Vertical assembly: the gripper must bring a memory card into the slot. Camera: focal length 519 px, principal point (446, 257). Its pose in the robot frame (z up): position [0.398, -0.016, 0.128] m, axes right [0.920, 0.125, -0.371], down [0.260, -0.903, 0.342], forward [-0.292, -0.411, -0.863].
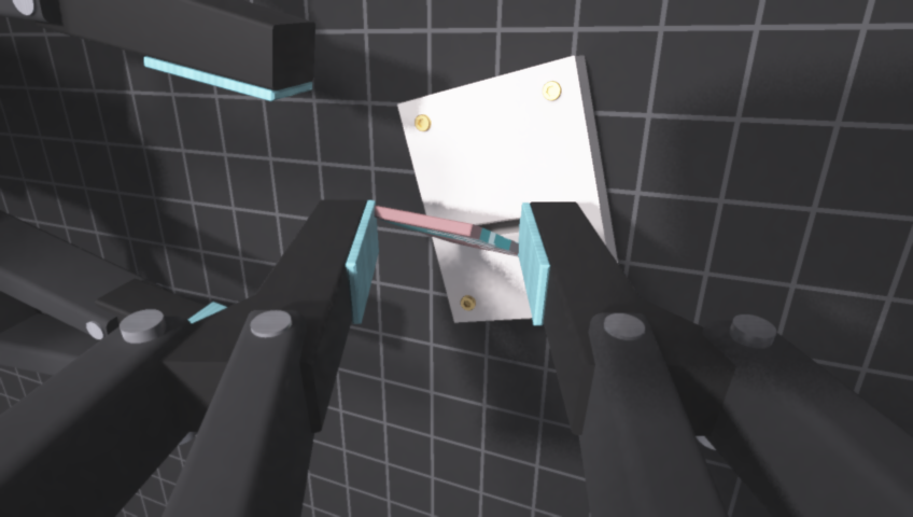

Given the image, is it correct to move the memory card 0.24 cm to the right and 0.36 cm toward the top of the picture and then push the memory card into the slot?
No. Tilt the memory card's rear end 13 deg to the right and 26 deg toward the bottom of the picture, pivoting on its leading end. Roll it 17 deg anticlockwise, as seen from its rear end. Then make that move, and guide it straight in.
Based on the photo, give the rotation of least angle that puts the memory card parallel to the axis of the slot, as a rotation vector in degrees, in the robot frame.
[24, 17, 0]
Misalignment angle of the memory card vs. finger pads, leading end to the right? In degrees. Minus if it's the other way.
32
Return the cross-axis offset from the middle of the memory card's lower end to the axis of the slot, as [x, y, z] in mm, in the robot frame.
[1.9, 3.9, 0.0]
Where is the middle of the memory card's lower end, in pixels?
(494, 247)
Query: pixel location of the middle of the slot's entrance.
(511, 227)
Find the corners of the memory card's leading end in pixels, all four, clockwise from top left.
(453, 234), (543, 252), (541, 262), (451, 242)
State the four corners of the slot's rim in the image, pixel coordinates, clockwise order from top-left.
(461, 227), (563, 212), (566, 226), (464, 240)
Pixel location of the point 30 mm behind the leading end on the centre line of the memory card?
(420, 221)
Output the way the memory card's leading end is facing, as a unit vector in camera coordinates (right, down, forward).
[0.53, 0.14, 0.84]
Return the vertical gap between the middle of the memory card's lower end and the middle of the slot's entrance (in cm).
0.55 cm
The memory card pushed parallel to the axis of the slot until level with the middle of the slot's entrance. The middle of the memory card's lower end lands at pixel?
(501, 240)
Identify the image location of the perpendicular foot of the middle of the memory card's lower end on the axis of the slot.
(505, 234)
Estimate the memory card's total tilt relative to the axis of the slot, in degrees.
30 deg
